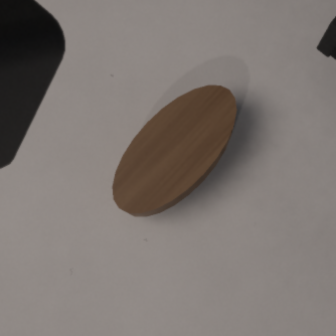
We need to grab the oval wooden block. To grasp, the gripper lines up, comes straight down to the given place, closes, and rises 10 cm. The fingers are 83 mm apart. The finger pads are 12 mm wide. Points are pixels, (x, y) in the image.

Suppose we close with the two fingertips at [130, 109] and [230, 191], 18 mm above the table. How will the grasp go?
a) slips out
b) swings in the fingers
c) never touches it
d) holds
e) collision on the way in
d
